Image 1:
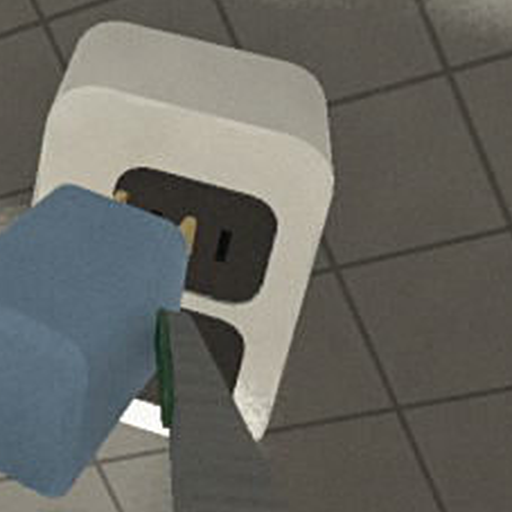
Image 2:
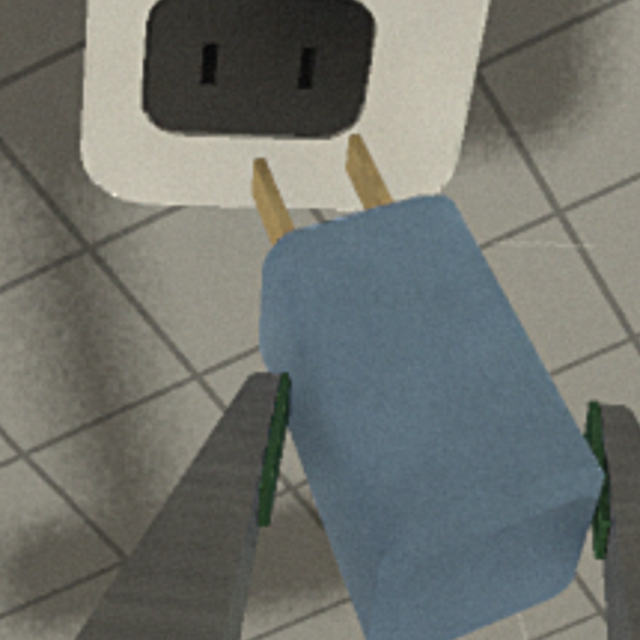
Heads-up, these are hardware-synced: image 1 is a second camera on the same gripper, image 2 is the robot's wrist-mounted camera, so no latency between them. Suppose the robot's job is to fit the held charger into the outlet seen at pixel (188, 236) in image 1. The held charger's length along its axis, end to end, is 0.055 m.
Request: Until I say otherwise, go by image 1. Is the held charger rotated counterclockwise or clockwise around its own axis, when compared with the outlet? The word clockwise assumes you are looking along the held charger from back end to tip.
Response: Counterclockwise
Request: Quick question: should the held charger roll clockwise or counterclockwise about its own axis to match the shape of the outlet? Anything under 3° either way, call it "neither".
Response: Clockwise
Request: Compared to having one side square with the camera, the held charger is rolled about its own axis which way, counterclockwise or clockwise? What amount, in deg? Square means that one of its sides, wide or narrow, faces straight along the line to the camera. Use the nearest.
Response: Counterclockwise, 30°
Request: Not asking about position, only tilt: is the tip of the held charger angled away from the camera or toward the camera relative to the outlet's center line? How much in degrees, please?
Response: Away, 7°
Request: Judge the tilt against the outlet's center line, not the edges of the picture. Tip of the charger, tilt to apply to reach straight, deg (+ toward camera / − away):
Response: 7°
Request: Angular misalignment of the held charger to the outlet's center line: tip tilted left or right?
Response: Right
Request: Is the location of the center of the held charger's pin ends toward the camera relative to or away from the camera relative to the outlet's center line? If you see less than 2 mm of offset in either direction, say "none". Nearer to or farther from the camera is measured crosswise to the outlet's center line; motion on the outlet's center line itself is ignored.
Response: Toward
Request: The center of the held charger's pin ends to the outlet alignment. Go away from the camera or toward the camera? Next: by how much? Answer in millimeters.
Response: Away, 8.2 mm
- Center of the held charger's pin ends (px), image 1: (155, 220)
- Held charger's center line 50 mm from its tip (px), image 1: (8, 375)
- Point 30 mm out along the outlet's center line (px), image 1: (172, 357)
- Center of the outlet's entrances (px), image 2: (258, 66)
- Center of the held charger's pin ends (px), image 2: (304, 161)
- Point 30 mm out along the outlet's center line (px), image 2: (263, 234)
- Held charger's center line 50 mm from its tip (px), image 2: (473, 532)
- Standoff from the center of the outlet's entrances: 8.9 mm
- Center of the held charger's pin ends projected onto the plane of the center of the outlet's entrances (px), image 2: (301, 115)
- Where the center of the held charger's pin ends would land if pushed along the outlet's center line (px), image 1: (161, 190)
